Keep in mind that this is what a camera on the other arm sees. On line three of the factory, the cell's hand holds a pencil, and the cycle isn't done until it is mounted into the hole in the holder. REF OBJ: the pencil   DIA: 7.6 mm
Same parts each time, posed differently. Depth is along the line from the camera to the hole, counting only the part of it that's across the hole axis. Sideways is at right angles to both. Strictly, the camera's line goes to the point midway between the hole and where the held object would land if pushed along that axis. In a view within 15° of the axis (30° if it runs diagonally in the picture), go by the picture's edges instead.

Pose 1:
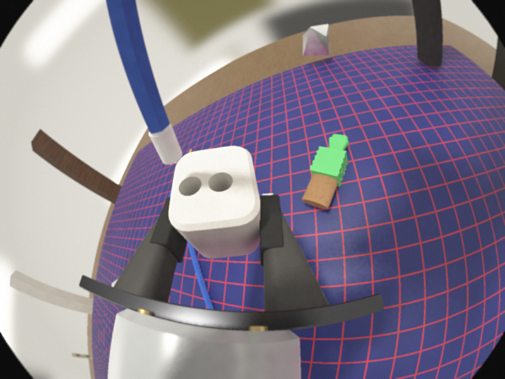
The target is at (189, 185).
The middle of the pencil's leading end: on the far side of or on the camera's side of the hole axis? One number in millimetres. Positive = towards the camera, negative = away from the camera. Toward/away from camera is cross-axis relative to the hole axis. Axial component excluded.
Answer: -5.0
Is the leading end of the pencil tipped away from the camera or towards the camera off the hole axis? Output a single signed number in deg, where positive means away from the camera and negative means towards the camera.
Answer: 0
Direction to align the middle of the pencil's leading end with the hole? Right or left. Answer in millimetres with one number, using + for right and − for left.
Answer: 1.2
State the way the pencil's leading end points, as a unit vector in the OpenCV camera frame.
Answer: [0.03, 0.59, 0.81]
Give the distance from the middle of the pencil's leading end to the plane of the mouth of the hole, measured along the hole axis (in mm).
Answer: 11.2

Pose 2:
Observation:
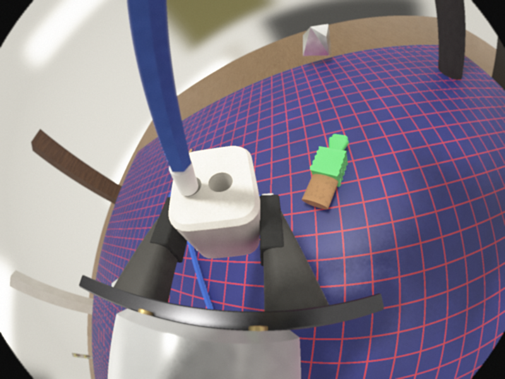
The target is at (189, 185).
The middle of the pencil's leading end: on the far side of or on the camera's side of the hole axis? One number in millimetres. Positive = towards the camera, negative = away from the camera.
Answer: 1.8
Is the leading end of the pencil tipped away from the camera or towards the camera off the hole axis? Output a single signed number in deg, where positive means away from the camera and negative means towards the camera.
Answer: 7
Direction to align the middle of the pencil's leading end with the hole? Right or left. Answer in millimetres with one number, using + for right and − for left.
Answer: 0.8
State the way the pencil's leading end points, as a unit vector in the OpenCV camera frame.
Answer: [-0.09, 0.54, 0.84]
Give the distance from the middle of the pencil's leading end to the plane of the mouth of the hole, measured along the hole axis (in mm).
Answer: 1.1

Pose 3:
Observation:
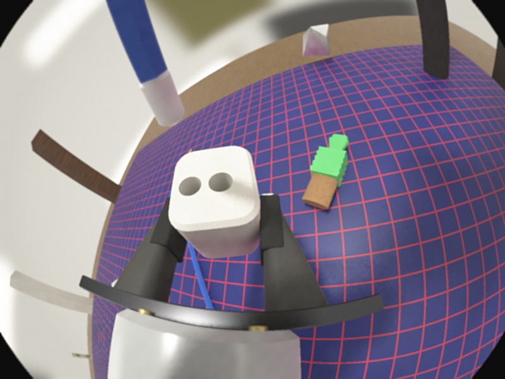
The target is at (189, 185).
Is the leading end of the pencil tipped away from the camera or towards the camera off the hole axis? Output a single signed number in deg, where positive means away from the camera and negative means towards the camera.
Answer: 5
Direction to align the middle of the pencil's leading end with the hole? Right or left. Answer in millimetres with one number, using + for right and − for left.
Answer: -3.1
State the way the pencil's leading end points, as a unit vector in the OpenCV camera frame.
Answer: [0.07, 0.48, 0.87]
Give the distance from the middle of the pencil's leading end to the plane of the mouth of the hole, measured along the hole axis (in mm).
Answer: 28.7

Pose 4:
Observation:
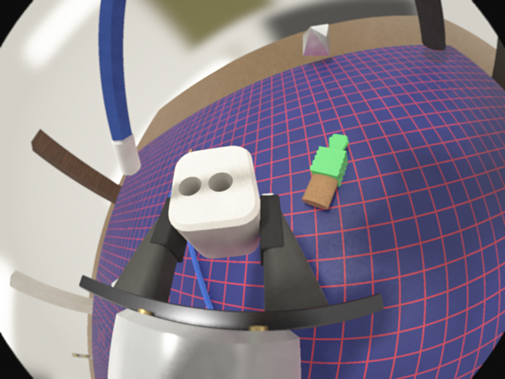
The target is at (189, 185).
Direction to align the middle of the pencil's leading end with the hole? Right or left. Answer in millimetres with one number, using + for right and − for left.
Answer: 15.2
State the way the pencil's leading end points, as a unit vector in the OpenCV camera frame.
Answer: [-0.17, 0.70, 0.69]
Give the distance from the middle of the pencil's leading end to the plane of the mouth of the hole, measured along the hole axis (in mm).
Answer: 13.8

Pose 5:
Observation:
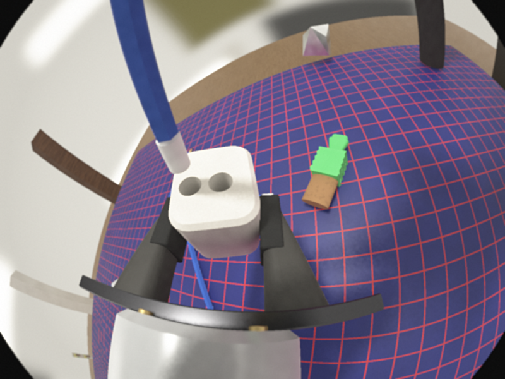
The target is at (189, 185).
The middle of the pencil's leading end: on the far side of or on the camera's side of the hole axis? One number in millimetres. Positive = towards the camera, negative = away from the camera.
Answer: 0.0
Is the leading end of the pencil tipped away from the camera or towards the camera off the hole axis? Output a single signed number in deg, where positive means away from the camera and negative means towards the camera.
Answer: 0
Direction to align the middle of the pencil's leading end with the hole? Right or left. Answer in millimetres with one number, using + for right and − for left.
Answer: 0.0
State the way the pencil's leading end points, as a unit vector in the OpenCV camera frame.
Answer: [0.03, 0.59, 0.81]
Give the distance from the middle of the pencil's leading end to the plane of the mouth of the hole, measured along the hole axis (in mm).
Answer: 10.3
